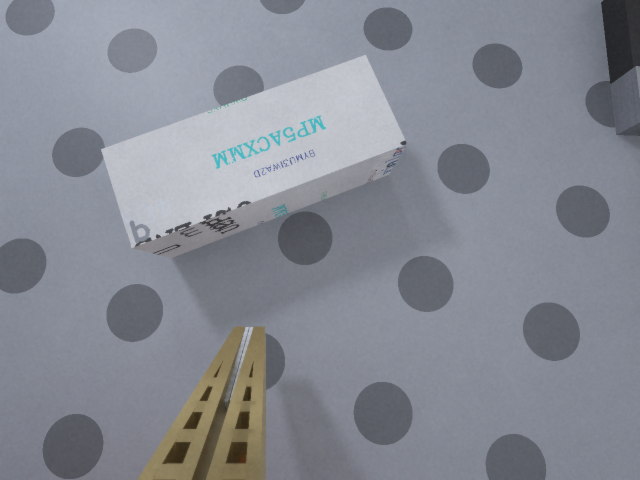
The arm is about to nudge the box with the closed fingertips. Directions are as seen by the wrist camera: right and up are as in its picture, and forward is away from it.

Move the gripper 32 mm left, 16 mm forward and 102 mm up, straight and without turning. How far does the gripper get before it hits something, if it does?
About 39 mm

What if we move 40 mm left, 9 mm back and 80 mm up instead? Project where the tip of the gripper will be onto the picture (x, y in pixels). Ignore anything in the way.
(126, 105)
